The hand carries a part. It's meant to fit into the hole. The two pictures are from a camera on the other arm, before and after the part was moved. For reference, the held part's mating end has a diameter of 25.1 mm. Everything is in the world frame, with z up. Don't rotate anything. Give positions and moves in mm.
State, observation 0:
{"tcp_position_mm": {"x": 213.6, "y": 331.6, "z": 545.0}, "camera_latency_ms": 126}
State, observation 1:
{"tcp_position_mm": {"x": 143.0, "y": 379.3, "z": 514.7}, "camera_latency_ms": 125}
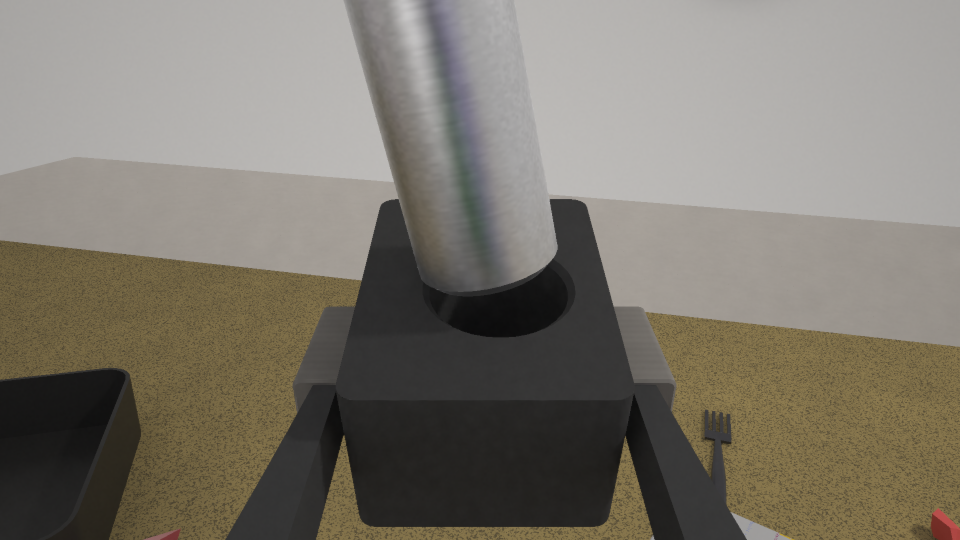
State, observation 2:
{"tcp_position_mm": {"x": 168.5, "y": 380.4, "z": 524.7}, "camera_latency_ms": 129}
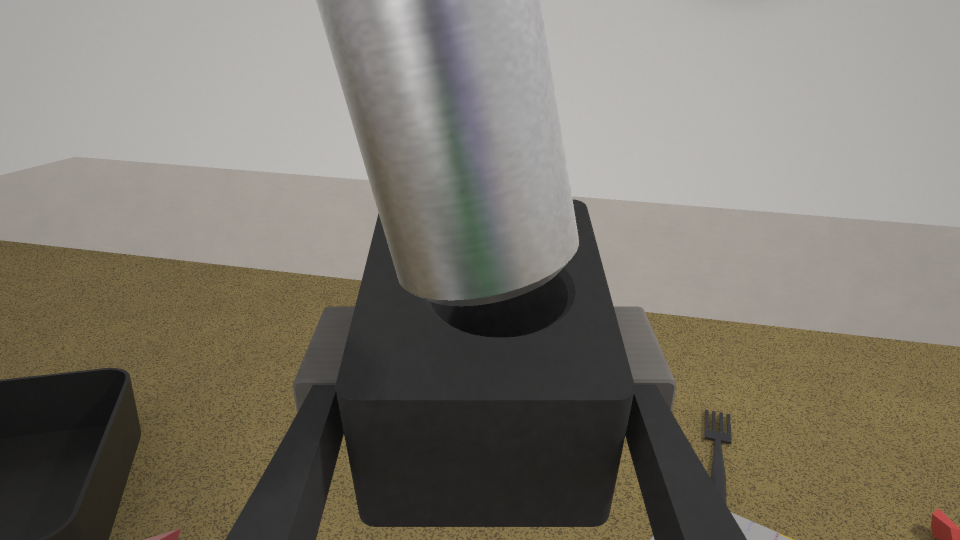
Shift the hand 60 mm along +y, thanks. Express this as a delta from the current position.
{"x": 0.0, "y": 60.0, "z": 0.0}

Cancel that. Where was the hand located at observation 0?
{"x": 213.6, "y": 331.6, "z": 545.0}
